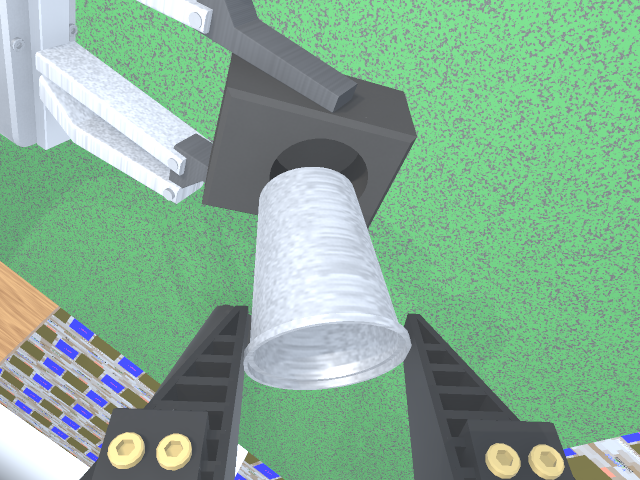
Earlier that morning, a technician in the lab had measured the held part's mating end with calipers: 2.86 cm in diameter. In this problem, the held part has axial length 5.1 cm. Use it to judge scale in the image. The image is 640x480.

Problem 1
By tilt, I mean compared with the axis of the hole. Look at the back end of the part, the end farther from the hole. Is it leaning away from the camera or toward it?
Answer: Away

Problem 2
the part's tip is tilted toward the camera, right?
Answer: yes

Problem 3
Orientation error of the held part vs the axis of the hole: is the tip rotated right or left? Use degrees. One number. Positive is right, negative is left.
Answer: -4

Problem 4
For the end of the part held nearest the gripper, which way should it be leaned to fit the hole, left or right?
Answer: left

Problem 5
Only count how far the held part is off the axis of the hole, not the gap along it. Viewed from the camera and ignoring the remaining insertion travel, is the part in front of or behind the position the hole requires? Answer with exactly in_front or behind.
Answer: in_front

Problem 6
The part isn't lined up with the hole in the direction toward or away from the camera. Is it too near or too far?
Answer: Too near
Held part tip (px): (307, 199)
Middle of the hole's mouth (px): (318, 179)
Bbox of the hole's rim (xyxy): [269, 138, 368, 215]
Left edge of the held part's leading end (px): (259, 204)
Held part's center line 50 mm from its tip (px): (327, 357)
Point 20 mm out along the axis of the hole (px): (321, 224)
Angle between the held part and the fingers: 14°
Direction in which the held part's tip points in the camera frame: [-0.11, -0.81, 0.57]
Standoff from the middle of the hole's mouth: 10.0 mm
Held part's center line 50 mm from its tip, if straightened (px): (312, 341)
